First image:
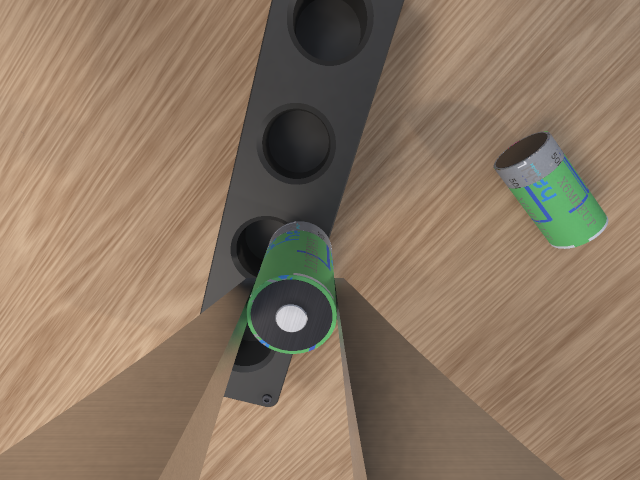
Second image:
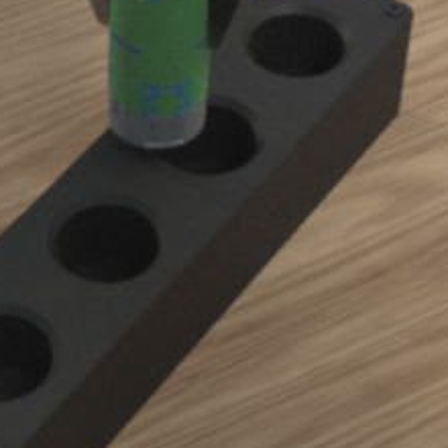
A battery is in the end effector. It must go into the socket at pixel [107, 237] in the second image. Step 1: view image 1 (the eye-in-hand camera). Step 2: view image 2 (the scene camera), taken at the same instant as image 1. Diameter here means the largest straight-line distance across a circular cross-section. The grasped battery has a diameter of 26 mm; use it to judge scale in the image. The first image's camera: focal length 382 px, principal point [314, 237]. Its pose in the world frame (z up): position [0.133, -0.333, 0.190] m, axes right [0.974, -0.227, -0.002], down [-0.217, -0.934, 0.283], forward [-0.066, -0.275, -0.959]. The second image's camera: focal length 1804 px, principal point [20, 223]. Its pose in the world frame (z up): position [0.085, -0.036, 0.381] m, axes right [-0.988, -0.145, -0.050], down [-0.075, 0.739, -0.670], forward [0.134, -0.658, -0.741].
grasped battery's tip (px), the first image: [300, 251]
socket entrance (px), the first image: [296, 144]
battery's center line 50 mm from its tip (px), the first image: [291, 316]
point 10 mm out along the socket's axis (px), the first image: [294, 146]
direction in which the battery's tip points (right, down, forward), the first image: [0.01, -0.34, 0.94]
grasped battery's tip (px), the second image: [155, 116]
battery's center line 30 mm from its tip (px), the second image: [160, 28]
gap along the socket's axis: 3.3 mm
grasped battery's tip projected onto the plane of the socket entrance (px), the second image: [155, 125]
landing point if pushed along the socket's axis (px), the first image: [300, 248]
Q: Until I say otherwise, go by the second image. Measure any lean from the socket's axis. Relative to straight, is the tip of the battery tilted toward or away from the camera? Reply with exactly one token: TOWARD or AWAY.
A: TOWARD
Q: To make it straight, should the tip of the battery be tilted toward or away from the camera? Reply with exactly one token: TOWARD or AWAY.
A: AWAY
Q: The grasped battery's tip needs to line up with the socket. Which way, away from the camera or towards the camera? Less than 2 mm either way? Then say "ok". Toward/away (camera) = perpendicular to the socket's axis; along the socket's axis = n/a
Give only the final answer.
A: towards
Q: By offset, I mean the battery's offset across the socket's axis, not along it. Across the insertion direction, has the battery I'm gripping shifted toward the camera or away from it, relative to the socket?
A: It has shifted away from the camera.
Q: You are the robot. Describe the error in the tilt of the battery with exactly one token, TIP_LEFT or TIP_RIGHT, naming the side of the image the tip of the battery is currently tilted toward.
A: TIP_LEFT
